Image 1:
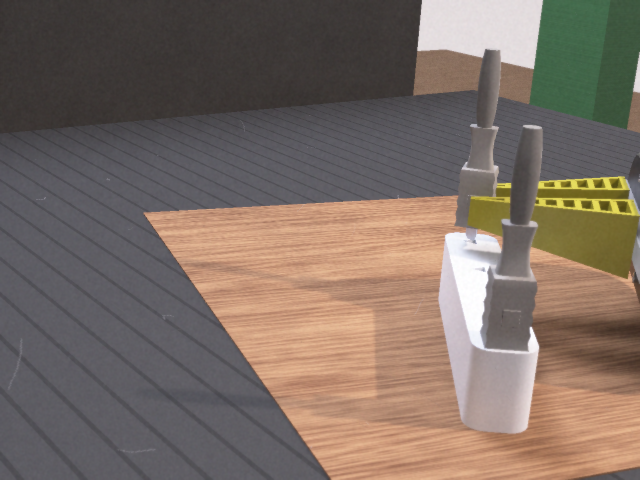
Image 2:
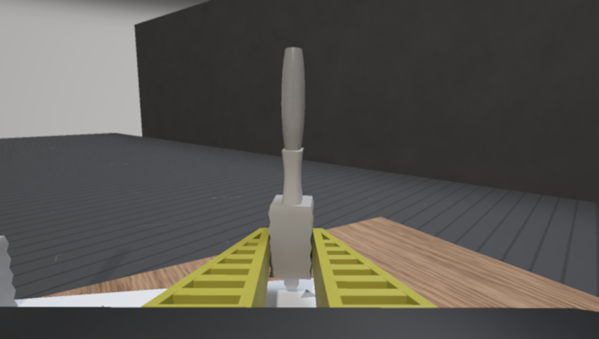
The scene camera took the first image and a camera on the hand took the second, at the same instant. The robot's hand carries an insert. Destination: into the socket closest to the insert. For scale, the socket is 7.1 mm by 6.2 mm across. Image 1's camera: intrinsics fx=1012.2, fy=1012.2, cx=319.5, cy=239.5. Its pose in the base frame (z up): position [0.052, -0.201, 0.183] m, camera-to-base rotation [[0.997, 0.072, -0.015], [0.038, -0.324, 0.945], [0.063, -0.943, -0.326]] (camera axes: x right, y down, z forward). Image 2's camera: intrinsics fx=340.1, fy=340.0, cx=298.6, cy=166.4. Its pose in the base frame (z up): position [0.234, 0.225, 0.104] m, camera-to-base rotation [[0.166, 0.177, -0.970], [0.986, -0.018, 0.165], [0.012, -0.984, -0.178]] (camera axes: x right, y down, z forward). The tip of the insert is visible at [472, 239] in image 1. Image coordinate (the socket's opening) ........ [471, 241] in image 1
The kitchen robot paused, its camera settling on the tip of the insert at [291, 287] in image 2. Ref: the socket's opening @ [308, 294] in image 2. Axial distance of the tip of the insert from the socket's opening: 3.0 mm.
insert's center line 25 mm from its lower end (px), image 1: [477, 187]
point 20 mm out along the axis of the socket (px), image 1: [476, 200]
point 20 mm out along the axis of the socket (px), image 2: [309, 245]
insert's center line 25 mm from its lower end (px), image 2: [292, 224]
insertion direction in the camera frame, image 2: [-0.01, 0.98, 0.18]
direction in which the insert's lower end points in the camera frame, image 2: [-0.01, 0.99, 0.17]
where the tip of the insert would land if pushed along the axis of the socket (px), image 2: [291, 294]
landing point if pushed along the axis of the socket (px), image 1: [471, 245]
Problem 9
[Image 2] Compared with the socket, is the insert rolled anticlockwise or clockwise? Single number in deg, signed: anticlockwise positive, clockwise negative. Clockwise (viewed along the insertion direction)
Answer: -14
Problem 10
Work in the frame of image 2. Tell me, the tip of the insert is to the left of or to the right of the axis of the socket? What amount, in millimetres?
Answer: 6 mm left
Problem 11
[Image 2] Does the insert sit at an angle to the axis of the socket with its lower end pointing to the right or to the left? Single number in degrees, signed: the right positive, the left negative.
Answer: 0
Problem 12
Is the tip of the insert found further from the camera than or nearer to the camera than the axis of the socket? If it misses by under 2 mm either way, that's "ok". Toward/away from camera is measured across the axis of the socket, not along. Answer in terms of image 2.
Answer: ok
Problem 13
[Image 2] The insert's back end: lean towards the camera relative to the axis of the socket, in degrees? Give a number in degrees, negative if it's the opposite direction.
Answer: -1
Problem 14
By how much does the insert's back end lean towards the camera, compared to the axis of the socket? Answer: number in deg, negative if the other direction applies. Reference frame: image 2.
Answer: -1
